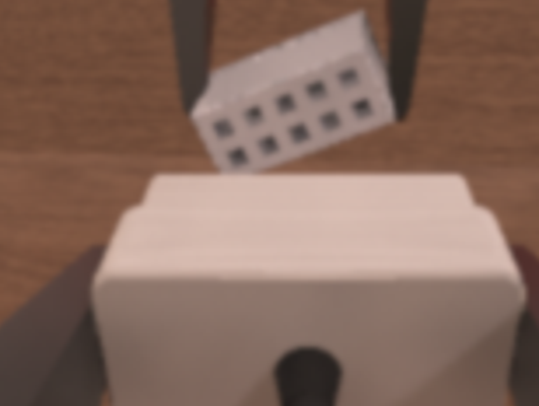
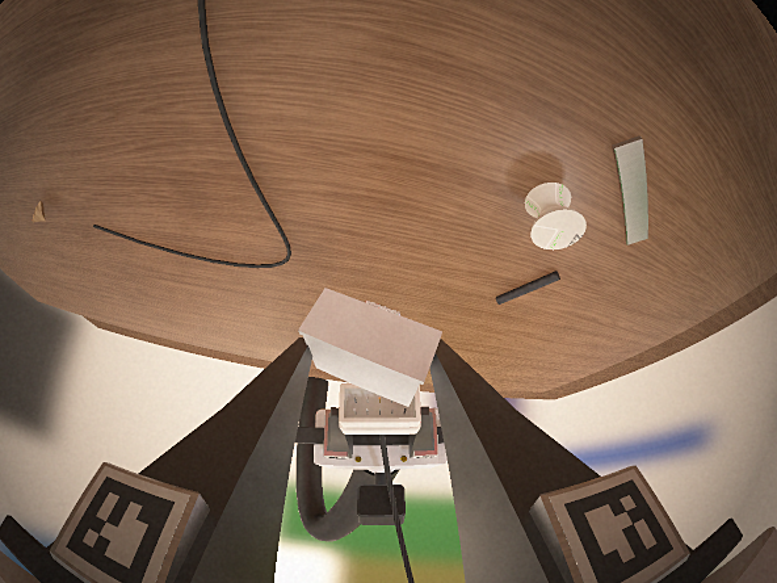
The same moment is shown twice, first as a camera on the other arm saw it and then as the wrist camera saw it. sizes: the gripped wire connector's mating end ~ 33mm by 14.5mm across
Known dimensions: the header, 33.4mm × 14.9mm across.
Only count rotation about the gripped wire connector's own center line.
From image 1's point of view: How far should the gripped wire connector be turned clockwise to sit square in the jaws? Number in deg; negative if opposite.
23.4
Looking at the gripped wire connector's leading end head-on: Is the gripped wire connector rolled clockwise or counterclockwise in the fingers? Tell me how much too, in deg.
23.4 degrees counterclockwise
